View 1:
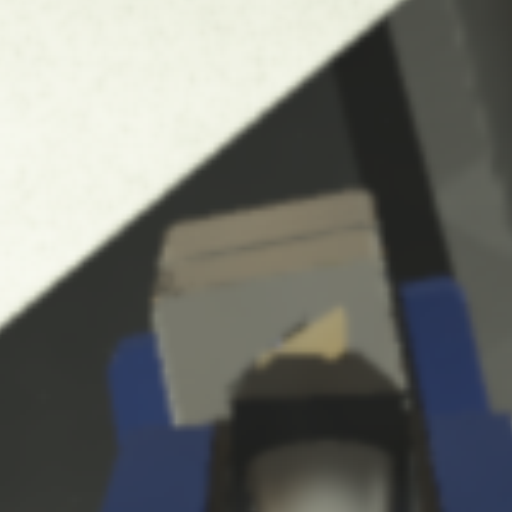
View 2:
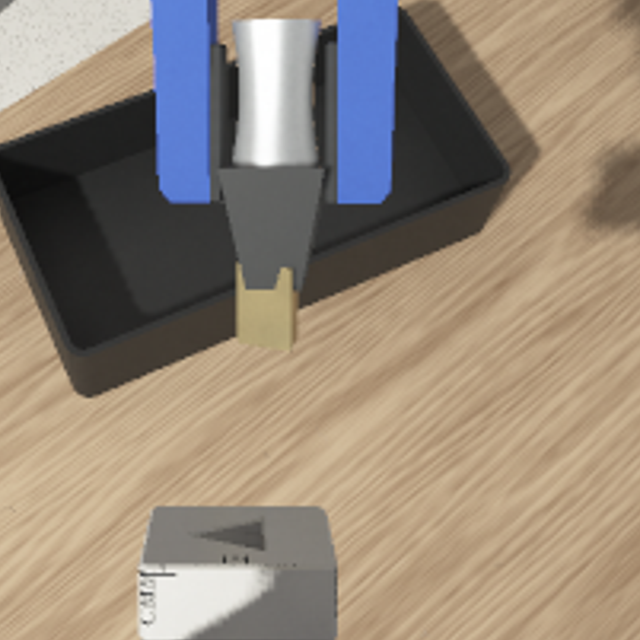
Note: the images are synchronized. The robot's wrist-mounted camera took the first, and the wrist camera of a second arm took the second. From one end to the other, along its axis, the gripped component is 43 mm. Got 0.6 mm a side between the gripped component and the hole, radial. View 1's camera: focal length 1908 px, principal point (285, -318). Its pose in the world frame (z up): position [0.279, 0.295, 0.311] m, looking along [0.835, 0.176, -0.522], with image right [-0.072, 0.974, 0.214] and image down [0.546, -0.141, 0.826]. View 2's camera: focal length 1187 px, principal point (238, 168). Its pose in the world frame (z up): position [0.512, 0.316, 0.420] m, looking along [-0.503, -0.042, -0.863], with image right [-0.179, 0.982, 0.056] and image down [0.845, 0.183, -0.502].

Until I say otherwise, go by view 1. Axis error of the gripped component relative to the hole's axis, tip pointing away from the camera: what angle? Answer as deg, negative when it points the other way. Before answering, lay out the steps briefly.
If it were straight, the gripped component would be seen about 21° from end-on
It's seen about 21° from end-on
Its back end leans 21 - 21 = 0°
Answer: 0
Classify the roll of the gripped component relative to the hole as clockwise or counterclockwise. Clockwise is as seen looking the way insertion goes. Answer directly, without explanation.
clockwise
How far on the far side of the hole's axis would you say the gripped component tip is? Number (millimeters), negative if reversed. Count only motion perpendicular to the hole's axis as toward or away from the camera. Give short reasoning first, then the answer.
View 1: tip at (316, 353), hole at (284, 379)
View 2: tip at (275, 344), hole at (238, 533)
Let g be the gap along the axis, d the offset away from view 1's camera, and s the offset to the right in view 1
s ≈ 3.1 mm
In view 1 it looks -2.1 mm out along the axis: 0.37 g + 0.93 d - 0.02 s = -2.1
In view 2 it looks 23.9 mm out along the axis: 0.94 g - 0.34 d - 0.06 s = 23.9
Solving: g = 21.7 mm, d = -10.8 mm
Answer: -10.8
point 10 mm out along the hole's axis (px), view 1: (284, 420)
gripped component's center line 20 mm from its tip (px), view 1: (320, 451)
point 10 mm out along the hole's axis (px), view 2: (238, 454)
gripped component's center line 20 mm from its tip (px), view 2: (275, 193)
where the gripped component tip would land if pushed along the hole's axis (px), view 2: (275, 506)
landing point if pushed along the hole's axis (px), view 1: (313, 271)
